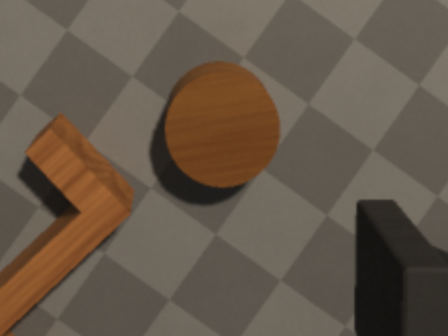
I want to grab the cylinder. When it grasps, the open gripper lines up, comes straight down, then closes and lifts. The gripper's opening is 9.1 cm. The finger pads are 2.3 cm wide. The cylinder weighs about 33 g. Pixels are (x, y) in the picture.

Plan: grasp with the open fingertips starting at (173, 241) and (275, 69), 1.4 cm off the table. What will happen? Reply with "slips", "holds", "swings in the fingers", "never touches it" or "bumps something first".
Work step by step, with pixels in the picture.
Way in: clear.
The fingers overlap it by 1.3 cm from their tips.
Width at the pads: 5.0 cm
Once gripped, the pads press on it head-on.
Weight: about 33 g
Center of mass: (220, 121), 1.0 cm horizontally from the middle of where it's gripped
The pads can hold that.
Answer: holds
